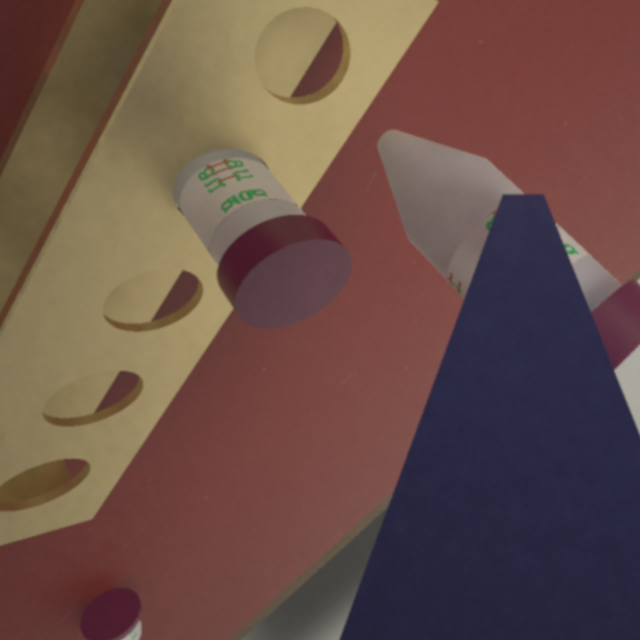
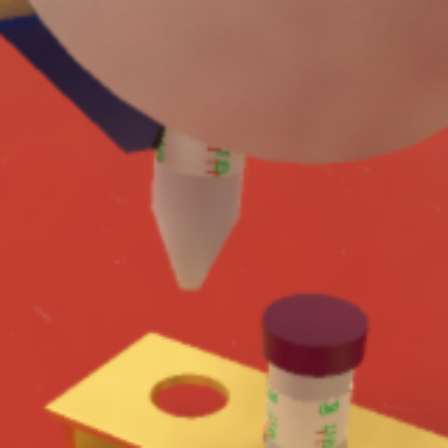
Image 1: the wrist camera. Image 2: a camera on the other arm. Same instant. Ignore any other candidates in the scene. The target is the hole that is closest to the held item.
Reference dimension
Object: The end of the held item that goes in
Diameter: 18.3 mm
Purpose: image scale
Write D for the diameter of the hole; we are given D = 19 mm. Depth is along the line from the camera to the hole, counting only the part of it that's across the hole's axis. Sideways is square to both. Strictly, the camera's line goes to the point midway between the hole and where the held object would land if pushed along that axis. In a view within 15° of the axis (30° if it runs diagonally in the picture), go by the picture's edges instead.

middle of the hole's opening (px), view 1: (305, 59)
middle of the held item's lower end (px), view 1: (388, 141)
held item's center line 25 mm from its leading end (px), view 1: (486, 237)
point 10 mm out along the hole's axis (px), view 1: (332, 86)
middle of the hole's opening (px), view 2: (189, 395)
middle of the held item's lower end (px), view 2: (189, 286)
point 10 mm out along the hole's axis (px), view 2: (189, 358)
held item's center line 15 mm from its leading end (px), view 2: (194, 217)
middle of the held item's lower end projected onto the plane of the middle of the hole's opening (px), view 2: (189, 395)
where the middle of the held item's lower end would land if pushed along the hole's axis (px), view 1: (306, 58)

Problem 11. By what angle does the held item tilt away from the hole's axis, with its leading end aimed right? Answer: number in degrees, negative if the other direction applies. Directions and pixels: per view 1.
-0.5

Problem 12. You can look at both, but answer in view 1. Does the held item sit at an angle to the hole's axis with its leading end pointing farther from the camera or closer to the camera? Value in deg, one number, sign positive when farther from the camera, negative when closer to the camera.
-6.8

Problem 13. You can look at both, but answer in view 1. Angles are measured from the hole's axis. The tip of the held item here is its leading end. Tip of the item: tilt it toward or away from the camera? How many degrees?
Away, 6.8°
